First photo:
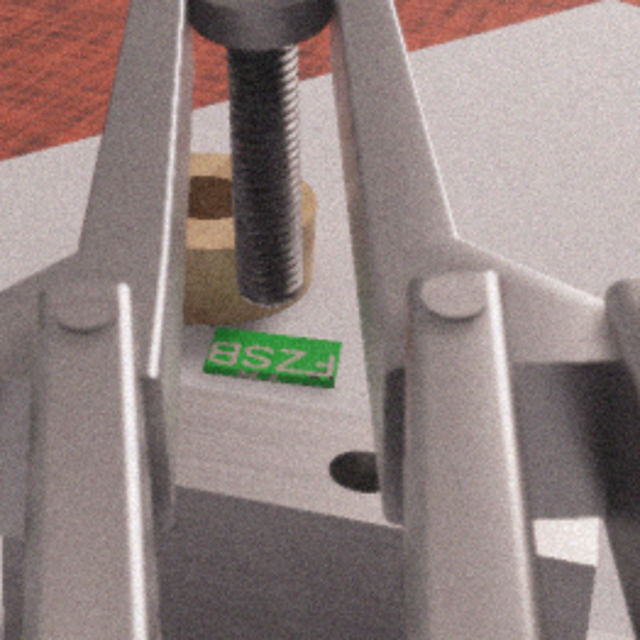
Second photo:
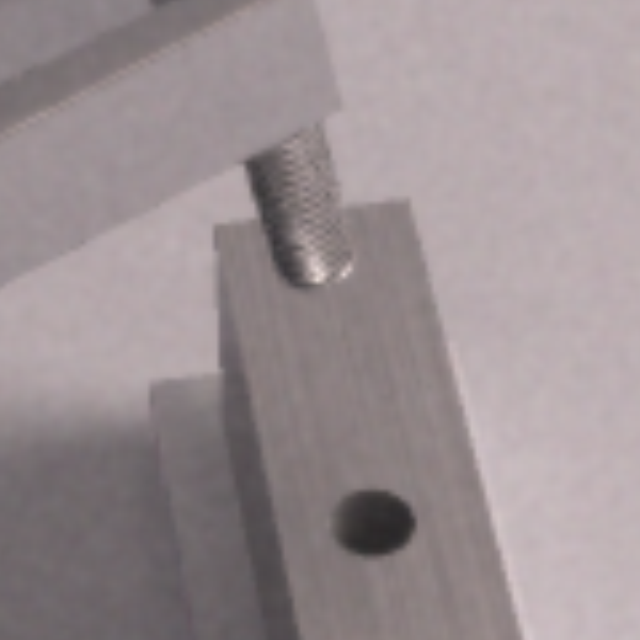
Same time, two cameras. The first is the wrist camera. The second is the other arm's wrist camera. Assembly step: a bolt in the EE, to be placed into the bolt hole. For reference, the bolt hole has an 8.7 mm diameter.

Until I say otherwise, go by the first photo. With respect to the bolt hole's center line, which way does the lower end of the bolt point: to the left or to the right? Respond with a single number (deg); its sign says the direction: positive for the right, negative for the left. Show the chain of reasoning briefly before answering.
Lower end at (269, 286)
30 mm back along its center line: (262, 66)
If it were straight, that would be at (282, 45)
The difference has a component of 16.8 px to the left
At about 9.1 px/mm, that's 16.8 / 9.1 = 1.8 mm
Its top leans asin(1.8 / 30) = 3° that way, so its lower end points to the right
=> +3
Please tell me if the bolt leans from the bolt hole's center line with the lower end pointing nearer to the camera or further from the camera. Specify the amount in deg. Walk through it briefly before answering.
If it were straight, the bolt would be seen about 62° from end-on
It's seen about 51° from end-on
Its top leans 62 - 51 = 11° nearer to the camera, so its lower end points further from the camera
=> further, 11 degrees
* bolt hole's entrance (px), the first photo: (363, 471)
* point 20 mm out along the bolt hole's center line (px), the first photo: (374, 327)
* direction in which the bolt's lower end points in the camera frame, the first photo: [0.04, 0.88, 0.46]
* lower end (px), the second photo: (316, 262)
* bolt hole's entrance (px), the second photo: (372, 522)
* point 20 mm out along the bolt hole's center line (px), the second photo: (374, 388)
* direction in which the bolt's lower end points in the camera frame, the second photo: [0.23, 0.51, 0.83]
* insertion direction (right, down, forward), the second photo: [0.03, 0.52, 0.85]
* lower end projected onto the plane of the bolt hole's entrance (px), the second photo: (317, 435)
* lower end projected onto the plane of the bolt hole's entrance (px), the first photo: (260, 470)
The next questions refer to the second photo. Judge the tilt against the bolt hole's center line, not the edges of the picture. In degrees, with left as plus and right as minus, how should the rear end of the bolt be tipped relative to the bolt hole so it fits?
-11°
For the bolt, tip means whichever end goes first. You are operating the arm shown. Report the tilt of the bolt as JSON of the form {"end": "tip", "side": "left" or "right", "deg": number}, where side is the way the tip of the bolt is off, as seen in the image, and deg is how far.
{"end": "tip", "side": "right", "deg": 11}
